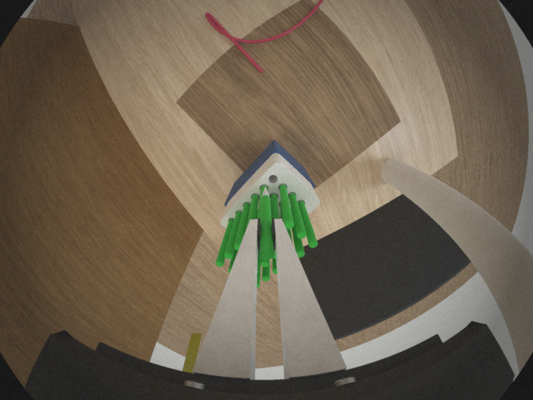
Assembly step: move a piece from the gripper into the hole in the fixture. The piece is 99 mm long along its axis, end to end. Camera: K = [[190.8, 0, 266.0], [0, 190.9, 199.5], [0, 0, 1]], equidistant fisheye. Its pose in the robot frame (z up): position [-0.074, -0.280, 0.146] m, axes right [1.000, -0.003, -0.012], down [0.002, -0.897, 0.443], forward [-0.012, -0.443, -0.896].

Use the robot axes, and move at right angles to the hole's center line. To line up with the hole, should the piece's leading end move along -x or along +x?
+x
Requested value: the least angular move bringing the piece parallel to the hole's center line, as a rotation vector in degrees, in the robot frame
[2, -1, 0]
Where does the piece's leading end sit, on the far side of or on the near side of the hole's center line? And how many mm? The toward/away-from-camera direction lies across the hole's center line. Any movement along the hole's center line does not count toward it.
2.3 mm to the far side
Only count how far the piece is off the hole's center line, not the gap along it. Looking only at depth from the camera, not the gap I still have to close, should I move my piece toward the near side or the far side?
Toward the near side.
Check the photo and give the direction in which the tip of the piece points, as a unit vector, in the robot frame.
[-0.03, -0.03, -1.00]
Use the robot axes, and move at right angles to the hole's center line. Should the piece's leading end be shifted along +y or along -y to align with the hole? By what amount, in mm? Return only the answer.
2.4 mm +y
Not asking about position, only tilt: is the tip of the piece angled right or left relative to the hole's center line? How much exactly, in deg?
1° left
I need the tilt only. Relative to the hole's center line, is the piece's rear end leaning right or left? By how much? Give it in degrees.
1° right
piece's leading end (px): (265, 187)
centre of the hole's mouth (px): (273, 179)
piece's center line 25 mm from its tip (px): (265, 198)
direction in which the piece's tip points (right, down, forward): [-0.01, -0.42, 0.91]
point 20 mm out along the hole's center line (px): (273, 186)
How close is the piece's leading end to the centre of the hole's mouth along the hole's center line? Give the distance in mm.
Unclear from this far: probably 16 to 38 mm. A closer look would help.
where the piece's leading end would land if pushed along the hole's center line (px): (265, 181)
